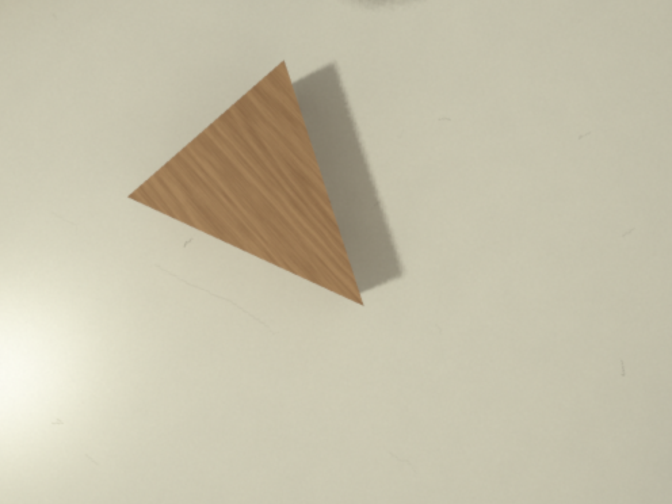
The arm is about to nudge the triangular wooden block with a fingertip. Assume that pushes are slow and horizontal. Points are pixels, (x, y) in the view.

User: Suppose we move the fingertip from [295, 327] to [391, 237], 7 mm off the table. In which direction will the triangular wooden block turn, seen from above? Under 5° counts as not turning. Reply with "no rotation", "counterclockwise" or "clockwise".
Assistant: counterclockwise
